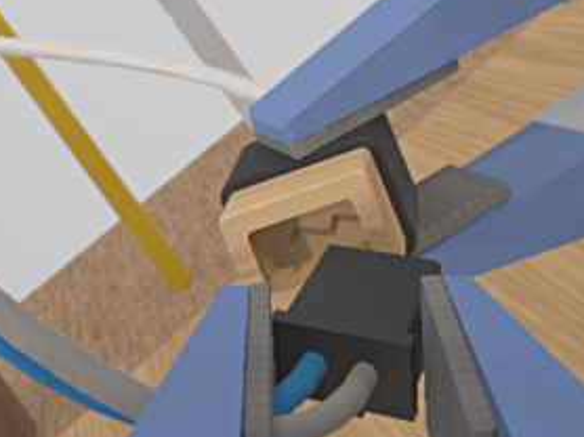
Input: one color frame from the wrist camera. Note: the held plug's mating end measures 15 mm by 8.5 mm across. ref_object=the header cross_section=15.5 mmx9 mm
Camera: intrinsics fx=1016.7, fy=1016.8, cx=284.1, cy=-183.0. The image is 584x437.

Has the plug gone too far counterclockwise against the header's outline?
No

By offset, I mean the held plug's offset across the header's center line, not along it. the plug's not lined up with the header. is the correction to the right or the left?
to the left

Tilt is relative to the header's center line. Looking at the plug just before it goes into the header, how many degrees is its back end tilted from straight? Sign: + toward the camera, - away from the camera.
-7°

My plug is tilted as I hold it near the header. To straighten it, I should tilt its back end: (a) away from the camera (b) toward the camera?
b

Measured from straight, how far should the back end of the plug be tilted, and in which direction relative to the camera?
7°, toward the camera

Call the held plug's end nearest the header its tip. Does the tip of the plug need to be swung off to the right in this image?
No.

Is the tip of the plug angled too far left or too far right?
Too far right
